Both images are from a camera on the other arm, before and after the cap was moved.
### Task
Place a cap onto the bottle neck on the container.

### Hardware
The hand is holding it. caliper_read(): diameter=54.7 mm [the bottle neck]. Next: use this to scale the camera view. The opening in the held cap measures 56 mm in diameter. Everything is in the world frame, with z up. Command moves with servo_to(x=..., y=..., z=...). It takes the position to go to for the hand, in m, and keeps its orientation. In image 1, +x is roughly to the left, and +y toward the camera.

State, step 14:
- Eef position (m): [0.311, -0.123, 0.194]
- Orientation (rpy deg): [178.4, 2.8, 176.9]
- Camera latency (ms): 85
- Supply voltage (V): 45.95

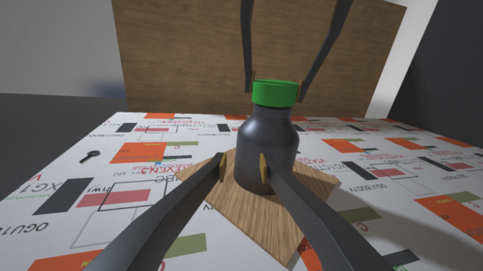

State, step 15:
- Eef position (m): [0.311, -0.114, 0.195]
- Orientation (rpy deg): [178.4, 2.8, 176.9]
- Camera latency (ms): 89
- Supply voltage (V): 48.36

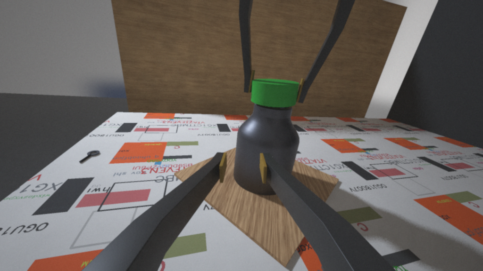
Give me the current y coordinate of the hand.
-0.114

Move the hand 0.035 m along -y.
servo_to(x=0.311, y=-0.149, z=0.195)
